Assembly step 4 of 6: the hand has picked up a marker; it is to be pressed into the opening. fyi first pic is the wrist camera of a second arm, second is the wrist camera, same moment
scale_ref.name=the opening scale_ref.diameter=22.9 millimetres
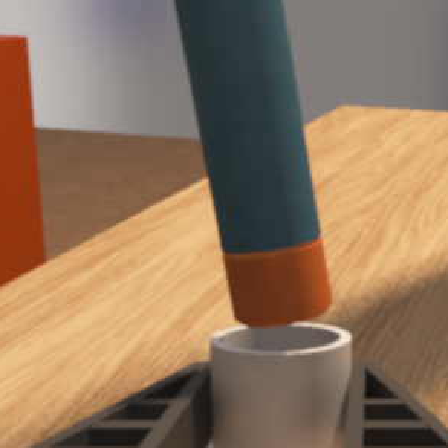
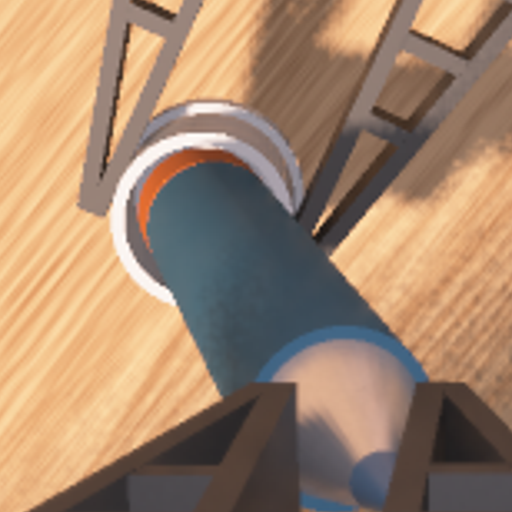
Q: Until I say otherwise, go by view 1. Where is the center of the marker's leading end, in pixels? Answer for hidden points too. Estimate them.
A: [284, 314]
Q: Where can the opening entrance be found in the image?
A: [280, 337]
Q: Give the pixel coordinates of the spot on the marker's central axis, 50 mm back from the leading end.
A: [236, 41]
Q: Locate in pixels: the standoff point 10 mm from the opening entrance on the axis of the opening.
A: [280, 285]
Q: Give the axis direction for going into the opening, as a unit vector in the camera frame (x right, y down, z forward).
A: [0.00, 0.99, 0.17]
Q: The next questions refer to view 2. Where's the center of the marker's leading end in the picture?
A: [202, 209]
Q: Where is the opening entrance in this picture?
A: [202, 221]
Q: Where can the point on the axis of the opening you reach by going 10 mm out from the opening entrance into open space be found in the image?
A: [199, 234]
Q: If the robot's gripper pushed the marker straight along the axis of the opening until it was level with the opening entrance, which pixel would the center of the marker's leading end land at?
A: [203, 203]
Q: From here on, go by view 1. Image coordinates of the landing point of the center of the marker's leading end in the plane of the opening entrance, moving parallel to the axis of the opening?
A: [284, 340]
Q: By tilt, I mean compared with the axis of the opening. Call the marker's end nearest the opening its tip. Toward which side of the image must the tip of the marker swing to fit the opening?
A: Left
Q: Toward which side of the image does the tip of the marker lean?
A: Right
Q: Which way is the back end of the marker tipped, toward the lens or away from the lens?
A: Toward the lens
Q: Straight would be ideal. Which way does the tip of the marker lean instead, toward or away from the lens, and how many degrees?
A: Away from the lens, 3°
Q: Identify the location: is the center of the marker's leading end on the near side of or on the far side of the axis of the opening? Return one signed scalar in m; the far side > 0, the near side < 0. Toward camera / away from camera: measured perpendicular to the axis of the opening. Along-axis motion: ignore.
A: -0.003
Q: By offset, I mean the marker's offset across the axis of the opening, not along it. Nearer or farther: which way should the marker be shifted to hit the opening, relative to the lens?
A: Farther
